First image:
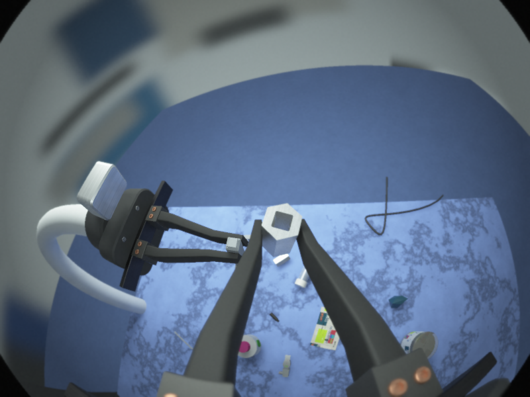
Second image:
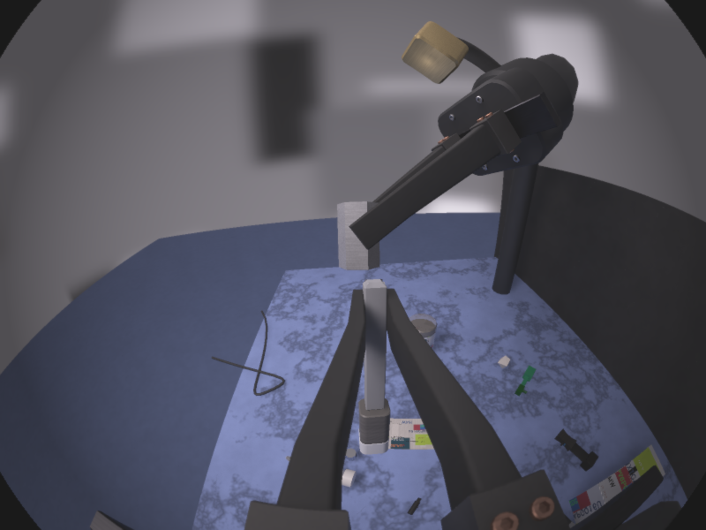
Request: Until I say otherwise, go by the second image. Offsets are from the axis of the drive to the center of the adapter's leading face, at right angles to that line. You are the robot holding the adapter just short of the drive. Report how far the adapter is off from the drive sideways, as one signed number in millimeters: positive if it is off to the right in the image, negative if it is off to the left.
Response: -7.2 mm
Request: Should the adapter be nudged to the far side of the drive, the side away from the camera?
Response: No
